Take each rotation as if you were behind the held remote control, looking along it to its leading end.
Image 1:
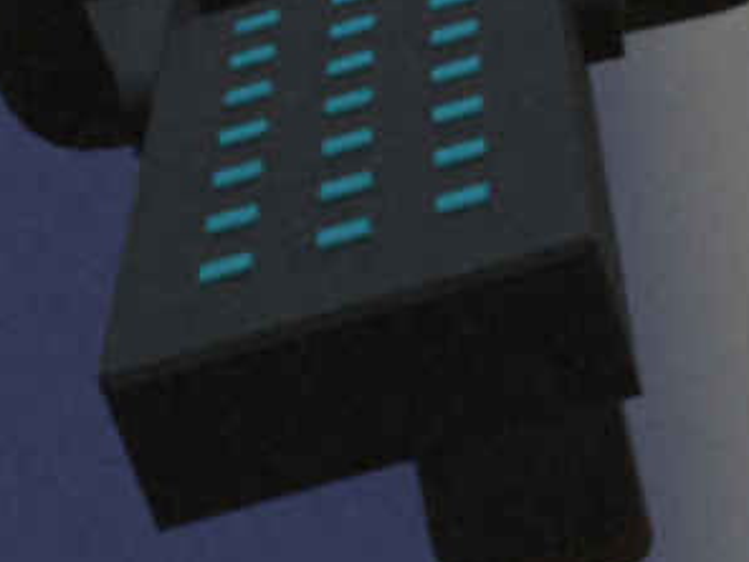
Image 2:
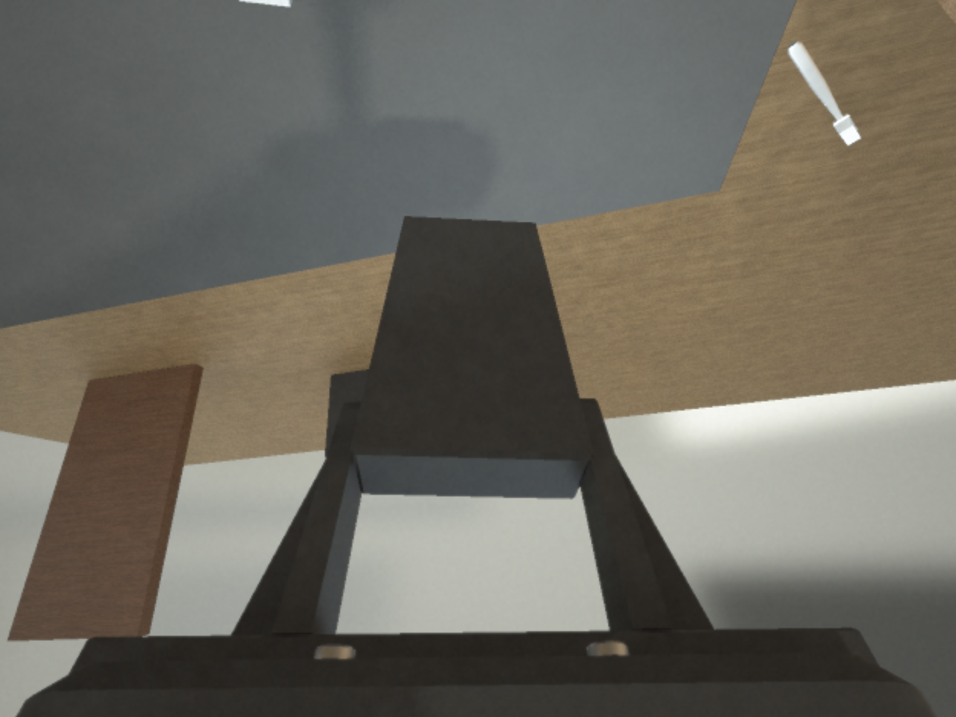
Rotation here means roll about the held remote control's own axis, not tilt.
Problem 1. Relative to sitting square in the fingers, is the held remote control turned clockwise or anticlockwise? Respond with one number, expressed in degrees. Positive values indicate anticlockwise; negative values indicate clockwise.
-4
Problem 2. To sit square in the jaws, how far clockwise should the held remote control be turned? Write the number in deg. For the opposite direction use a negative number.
-4
